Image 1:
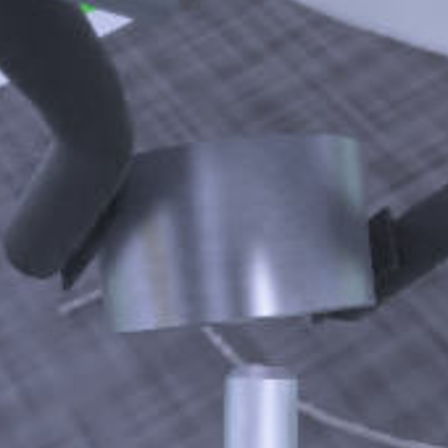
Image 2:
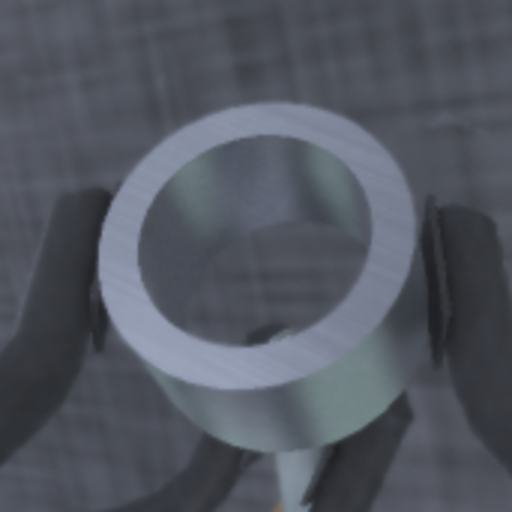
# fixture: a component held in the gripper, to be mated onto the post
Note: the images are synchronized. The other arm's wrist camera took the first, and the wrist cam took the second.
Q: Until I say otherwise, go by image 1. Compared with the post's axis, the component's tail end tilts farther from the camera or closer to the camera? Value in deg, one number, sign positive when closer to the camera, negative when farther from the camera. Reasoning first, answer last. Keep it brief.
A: Leading end at x=242, y=320
10 mm back along its center line: x=229, y=214
If it were straight, that would be at x=243, y=214
The difference has a component of 1.3 px closer to the camera
At about 1.85 px/mm, that's 1.3 / 1.85 = 0.7 mm
Its tail end leans asin(0.7 / 10) = 4° that way, so its leading end points farther from the camera
Answer: +4

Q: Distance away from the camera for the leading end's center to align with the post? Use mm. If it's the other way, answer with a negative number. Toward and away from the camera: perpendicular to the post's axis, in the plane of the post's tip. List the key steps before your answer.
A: Image 1: leading end at x=242, y=320, post at x=261, y=366
Image 2: leading end at x=287, y=313, post at x=299, y=356
Let g be the gap along the axis, d the offset away from image 1's camera, and s the offset to the right in image 1
s ≈ -1.9 mm
In image 1 it looks 4.3 mm out along the axis: 1.0 g - 0.02 d = 4.3
In image 2 it looks 3.9 mm out along the axis: 0.39 g + 0.77 d - 0.51 s = 3.9
Solving: g = 4.3 mm, d = 1.6 mm
Answer: -1.6

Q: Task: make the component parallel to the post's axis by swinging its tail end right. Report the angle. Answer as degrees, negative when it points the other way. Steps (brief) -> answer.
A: Leading end at x=242, y=320
10 mm back along its center line: x=229, y=214
If it were straight, that would be at x=243, y=214
The difference has a component of 14.1 px left
At about 10.56 px/mm, that's 14.1 / 10.56 = 1.3 mm
Its tail end leans asin(1.3 / 10) = 7° that way, so its leading end points right
Answer: +7

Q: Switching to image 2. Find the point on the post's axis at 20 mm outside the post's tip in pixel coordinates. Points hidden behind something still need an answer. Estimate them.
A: x=291, y=253

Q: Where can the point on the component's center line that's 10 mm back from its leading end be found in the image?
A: x=265, y=261

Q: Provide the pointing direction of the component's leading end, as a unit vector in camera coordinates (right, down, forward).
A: [0.20, 0.55, 0.81]

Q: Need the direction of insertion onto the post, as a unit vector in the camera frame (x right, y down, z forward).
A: [0.05, 0.55, 0.83]

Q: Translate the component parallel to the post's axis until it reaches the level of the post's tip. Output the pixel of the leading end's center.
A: x=289, y=332

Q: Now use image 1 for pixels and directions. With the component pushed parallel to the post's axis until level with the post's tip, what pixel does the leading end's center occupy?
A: x=241, y=365
